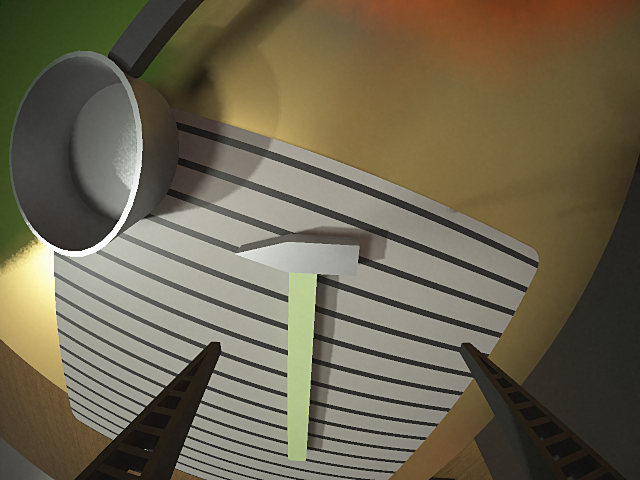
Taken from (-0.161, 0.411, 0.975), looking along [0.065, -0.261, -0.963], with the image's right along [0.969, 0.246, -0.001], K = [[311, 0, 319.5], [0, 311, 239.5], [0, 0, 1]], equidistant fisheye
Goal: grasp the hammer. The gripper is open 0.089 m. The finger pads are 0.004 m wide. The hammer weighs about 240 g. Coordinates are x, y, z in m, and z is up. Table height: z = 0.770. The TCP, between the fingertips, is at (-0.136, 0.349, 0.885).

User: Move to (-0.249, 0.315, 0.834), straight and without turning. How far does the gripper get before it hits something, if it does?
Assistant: All the way
